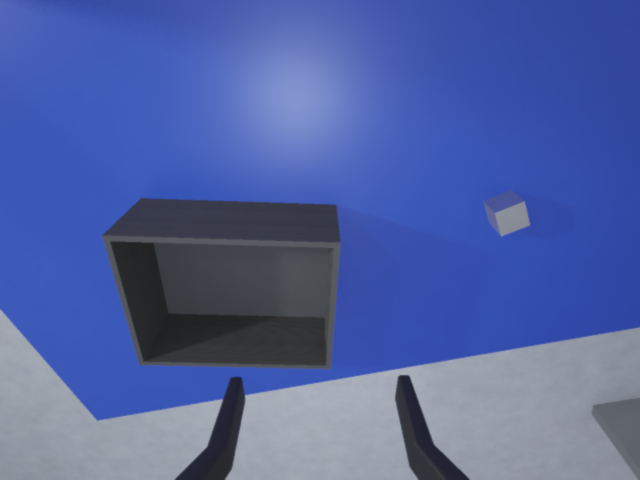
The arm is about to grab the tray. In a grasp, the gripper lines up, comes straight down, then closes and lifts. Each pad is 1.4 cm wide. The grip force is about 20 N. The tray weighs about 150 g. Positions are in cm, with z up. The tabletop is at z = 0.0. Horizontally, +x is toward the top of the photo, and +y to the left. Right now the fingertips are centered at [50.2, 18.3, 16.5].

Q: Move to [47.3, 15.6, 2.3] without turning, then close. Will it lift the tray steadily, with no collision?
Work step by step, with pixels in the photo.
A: Open fingertips: [317, 254] and [393, 254]
Their height above the table: 2.3 cm
Way in: clear.
The fingers overlap it by 3.5 cm from their tips.
Width at the pads: 0.4 cm
Once gripped, the pads press on it head-on.
Weight: about 150 g
Center of mass: [239, 279], 7.6 cm horizontally from the middle of where it's gripped
The pads can hold that.
Answer: Yes.

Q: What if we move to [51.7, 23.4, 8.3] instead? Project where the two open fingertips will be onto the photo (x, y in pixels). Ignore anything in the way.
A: [174, 245] and [279, 244]

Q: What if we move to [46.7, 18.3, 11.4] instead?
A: [266, 353] and [372, 352]

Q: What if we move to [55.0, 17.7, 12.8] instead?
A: [262, 230] and [406, 228]

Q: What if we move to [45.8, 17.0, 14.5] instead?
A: [287, 415] and [405, 414]
